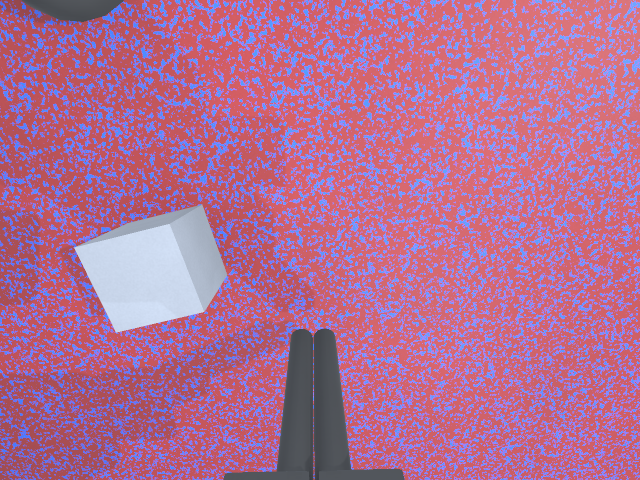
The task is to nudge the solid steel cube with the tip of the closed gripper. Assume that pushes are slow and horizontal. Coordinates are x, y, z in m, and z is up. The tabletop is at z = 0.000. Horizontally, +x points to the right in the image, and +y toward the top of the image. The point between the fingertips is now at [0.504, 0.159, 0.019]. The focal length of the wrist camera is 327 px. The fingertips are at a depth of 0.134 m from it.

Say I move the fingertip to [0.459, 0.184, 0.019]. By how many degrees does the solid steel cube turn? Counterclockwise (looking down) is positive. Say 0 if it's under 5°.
0

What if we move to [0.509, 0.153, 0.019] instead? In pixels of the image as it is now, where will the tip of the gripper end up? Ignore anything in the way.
[327, 353]

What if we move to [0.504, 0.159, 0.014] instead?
[313, 334]
